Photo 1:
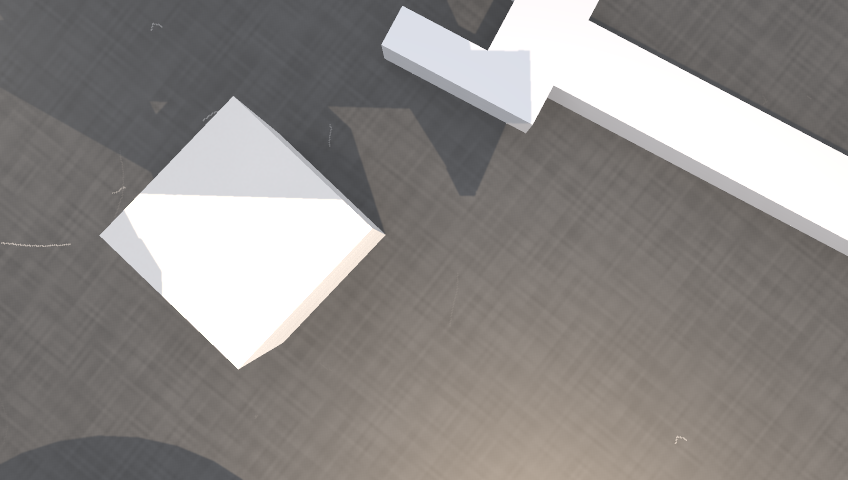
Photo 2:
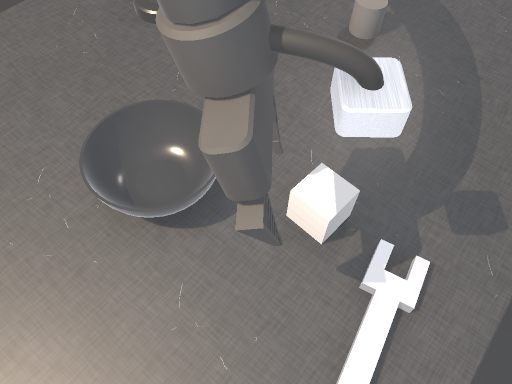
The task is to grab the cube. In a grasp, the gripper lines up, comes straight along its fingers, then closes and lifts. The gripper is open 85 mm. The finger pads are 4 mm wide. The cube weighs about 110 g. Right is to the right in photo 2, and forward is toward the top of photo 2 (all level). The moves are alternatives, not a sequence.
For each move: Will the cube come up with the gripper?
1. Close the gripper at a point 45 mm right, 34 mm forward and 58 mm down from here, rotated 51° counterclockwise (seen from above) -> Yes
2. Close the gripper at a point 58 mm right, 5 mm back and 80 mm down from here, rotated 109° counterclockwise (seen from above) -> No
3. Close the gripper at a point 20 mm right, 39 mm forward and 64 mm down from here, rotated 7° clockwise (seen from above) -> No
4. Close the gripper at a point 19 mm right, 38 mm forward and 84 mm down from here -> No
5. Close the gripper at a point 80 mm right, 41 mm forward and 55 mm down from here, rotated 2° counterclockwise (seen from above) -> No
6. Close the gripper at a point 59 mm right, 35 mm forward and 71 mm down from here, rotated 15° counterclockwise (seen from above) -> Yes
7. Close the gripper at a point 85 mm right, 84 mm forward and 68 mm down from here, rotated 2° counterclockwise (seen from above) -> No
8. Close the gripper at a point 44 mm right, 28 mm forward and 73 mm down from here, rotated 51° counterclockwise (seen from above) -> Yes
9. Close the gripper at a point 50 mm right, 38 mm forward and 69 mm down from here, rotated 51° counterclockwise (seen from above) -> Yes
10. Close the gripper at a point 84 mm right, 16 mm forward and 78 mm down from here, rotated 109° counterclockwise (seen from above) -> No
